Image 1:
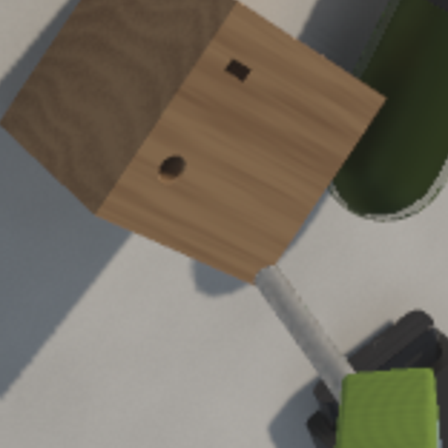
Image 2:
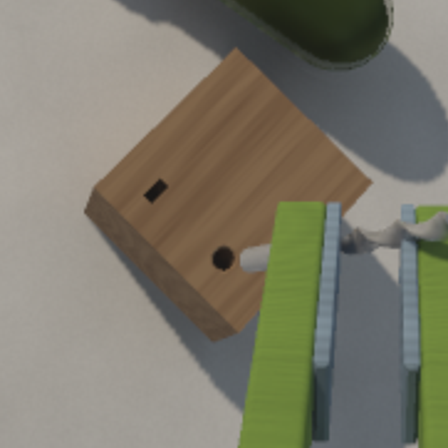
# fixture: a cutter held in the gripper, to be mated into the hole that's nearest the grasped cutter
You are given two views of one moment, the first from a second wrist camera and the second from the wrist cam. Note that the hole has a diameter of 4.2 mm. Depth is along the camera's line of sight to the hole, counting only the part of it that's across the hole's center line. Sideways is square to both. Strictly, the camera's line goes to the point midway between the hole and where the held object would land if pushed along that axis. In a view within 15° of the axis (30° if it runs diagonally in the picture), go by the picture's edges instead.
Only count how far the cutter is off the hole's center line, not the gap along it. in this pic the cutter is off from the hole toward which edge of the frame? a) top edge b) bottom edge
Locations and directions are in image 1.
b
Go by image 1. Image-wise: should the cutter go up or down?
Up
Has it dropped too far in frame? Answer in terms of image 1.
Yes
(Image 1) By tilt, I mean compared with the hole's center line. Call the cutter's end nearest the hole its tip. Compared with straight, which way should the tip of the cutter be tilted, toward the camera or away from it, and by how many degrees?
Away from the camera, 15.5°
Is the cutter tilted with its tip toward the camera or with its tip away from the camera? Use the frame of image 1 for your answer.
It's tilted 15.5° with its tip toward the camera.
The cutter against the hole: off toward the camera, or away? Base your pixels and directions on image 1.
toward the camera
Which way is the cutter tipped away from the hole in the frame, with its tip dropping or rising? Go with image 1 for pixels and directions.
rising
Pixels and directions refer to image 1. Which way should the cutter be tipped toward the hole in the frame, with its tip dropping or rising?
dropping
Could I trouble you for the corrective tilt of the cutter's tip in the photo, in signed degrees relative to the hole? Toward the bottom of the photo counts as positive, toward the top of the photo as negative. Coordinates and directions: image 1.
+12.1°
